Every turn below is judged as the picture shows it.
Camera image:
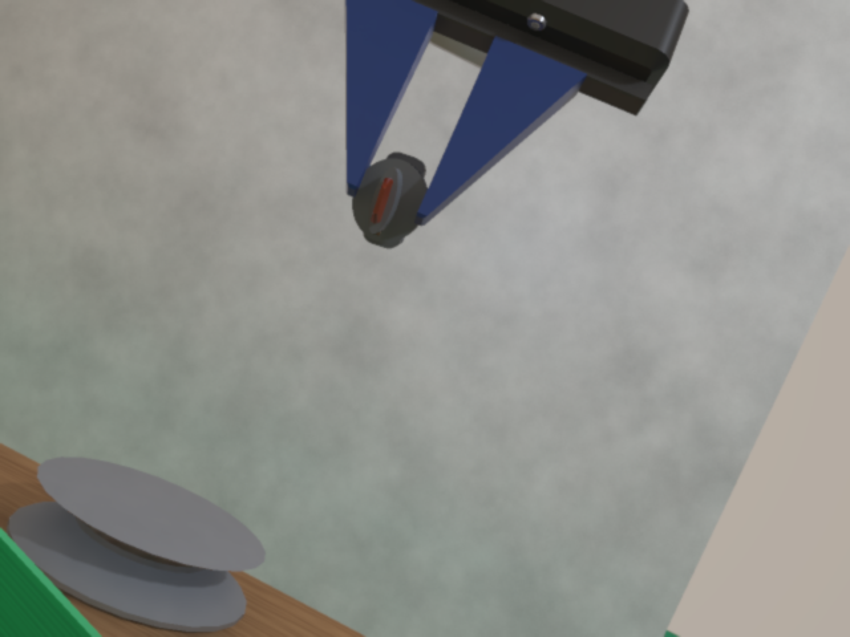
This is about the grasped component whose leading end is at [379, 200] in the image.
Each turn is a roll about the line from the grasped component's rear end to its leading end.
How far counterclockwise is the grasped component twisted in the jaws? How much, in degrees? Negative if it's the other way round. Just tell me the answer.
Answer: 4
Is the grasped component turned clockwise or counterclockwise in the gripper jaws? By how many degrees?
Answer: 4° counterclockwise
